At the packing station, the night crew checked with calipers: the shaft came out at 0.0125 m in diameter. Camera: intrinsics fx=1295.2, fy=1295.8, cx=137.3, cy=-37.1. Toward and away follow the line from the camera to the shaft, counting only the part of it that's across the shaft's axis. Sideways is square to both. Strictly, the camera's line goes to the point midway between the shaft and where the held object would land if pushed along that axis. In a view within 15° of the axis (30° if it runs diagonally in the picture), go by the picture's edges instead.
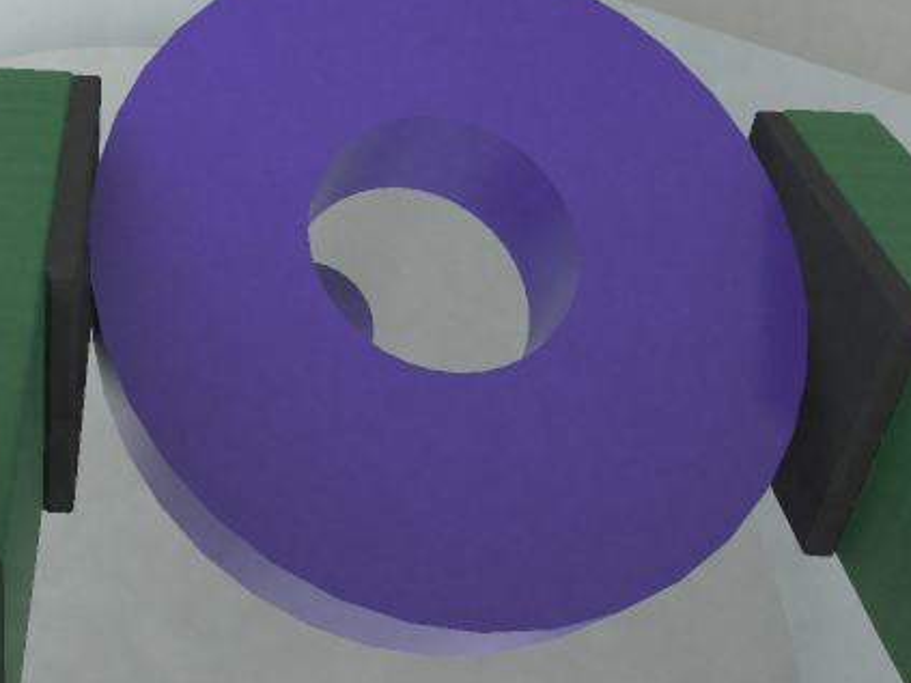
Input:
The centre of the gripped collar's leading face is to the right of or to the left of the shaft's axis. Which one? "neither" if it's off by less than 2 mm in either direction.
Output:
right
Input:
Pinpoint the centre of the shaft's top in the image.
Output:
(309, 323)
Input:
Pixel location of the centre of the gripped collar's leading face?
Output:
(407, 299)
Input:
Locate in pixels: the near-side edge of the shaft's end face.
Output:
(281, 380)
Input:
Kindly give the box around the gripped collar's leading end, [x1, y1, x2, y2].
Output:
[91, 27, 731, 656]
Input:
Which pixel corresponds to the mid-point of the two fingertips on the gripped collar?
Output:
(408, 203)
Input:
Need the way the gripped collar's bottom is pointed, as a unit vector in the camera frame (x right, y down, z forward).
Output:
[-0.02, 0.56, 0.83]
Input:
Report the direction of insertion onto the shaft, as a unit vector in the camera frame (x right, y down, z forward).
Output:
[-0.02, 0.56, 0.83]
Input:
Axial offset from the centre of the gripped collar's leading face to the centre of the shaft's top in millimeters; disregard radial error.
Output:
14.9 mm
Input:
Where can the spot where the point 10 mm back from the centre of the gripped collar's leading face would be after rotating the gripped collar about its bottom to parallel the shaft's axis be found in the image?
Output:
(431, 256)
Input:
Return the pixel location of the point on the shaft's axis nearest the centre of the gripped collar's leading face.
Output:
(331, 267)
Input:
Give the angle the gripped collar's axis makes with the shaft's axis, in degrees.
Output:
0.2
